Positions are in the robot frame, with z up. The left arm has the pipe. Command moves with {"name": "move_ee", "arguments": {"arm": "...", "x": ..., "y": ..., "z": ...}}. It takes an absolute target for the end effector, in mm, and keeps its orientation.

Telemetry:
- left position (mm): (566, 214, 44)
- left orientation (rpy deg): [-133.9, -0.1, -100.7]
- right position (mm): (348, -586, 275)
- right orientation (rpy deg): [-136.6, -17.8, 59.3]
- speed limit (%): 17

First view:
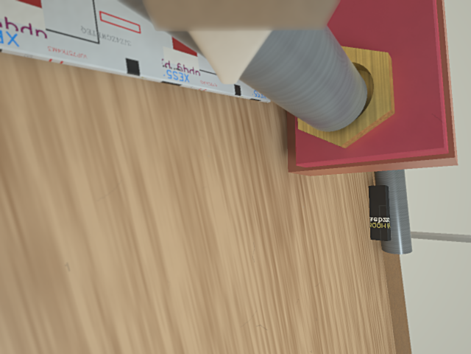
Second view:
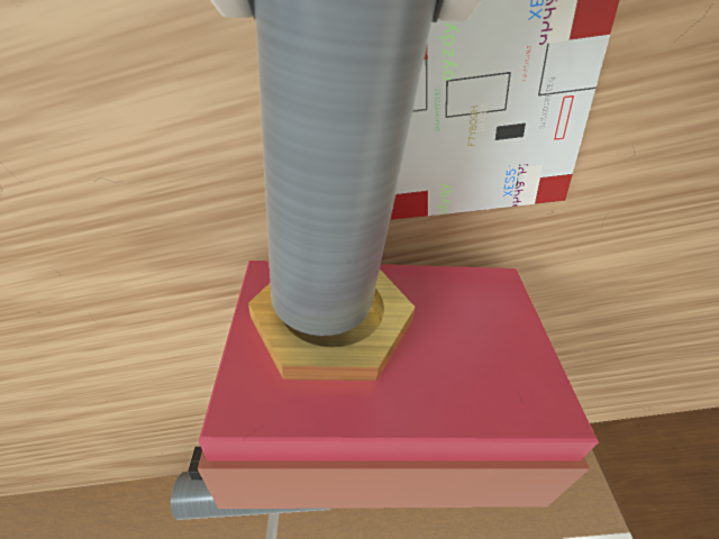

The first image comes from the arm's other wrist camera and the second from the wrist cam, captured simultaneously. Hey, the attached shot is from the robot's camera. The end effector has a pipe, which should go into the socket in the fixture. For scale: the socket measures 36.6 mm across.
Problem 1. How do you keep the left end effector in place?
{"name": "move_ee", "arguments": {"arm": "left", "x": 566, "y": 214, "z": 44}}

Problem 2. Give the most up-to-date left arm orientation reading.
[-133.9, -0.1, -100.7]
